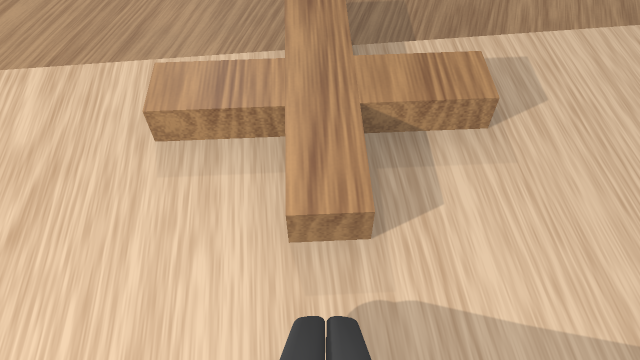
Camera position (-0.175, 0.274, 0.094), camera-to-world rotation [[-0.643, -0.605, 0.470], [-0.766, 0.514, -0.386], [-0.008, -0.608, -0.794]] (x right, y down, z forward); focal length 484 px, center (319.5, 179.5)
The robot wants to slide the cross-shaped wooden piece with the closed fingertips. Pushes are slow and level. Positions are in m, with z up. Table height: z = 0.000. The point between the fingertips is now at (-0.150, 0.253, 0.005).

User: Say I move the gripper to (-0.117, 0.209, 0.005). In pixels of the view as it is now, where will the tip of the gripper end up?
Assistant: (369, 124)

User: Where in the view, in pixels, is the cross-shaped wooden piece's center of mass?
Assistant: (320, 95)

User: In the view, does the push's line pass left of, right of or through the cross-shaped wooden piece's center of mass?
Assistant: Right of it

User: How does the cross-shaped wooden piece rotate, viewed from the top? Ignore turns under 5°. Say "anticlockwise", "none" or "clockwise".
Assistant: anticlockwise

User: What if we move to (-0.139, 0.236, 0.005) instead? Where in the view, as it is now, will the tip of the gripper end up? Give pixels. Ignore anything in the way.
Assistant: (352, 242)

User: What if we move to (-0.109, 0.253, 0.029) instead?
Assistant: (181, 117)
